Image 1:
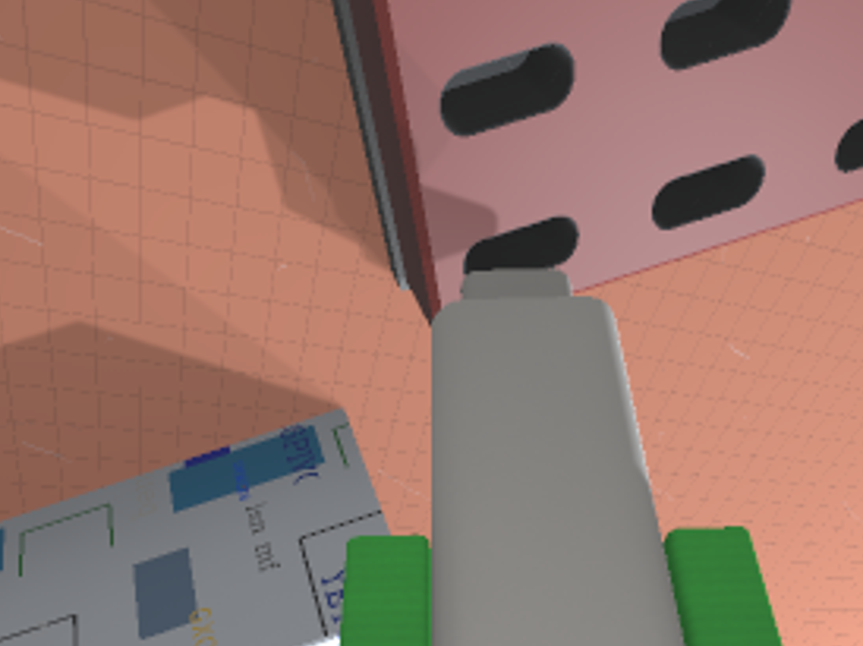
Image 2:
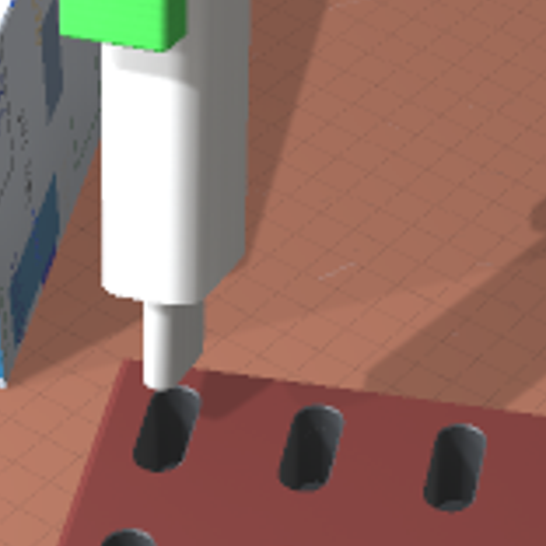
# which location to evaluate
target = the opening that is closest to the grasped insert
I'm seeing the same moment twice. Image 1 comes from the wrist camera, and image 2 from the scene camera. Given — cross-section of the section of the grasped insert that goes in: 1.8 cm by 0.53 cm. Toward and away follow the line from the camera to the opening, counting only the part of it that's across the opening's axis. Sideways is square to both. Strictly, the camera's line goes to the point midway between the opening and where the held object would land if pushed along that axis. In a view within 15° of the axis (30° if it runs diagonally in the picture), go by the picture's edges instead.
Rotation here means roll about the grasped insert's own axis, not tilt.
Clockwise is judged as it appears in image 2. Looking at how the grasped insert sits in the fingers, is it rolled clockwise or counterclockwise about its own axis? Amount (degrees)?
0°
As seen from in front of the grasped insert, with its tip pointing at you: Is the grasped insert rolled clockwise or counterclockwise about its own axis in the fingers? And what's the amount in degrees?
0°
